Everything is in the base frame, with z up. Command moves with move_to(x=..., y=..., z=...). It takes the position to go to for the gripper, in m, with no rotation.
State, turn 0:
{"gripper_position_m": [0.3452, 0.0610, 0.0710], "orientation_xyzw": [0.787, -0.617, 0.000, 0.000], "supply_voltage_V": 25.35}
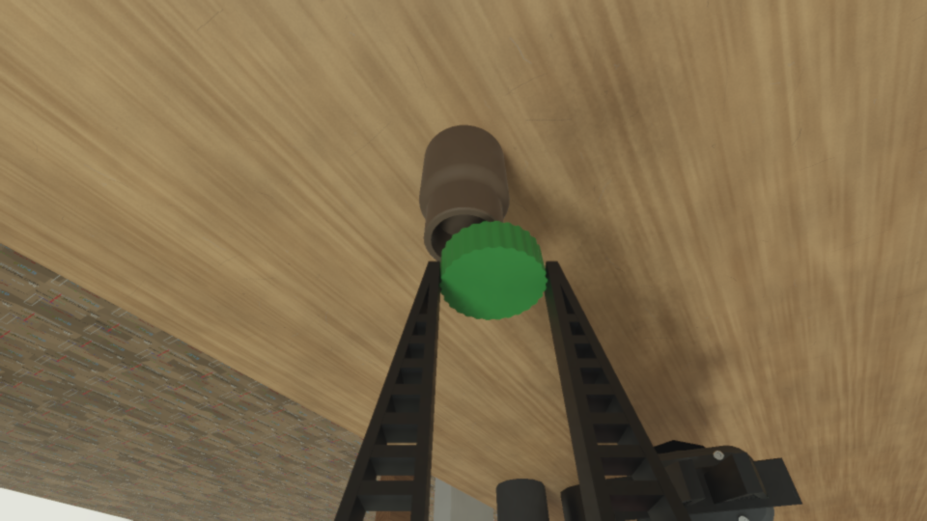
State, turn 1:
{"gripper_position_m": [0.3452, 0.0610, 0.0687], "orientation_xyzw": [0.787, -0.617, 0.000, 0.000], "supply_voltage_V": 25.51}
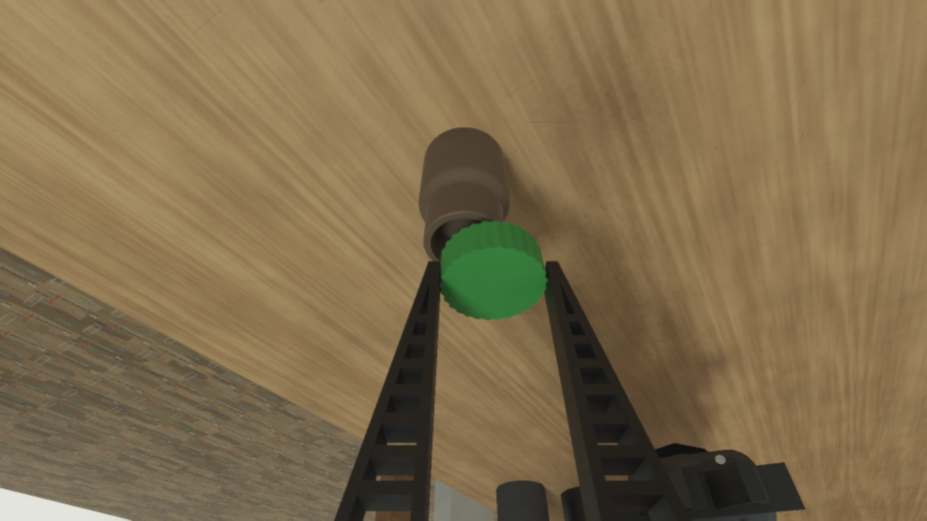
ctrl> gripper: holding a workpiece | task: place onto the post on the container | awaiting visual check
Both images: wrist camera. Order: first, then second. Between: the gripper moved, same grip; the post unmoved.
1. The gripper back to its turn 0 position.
move_to(x=0.3452, y=0.0610, z=0.0710)
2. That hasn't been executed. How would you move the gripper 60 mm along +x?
move_to(x=0.4052, y=0.0610, z=0.0687)
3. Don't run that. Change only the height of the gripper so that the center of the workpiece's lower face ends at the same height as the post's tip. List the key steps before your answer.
Now at [0.3452, 0.0610, 0.0687]
Move by [0.0000, 0.0000, -0.0091]
x: 0.3452 + 0.0000 = 0.3452
y: 0.0610 + 0.0000 = 0.0610
z: 0.0687 - 0.0091 = 0.0596
Answer: move_to(x=0.3452, y=0.0610, z=0.0596)
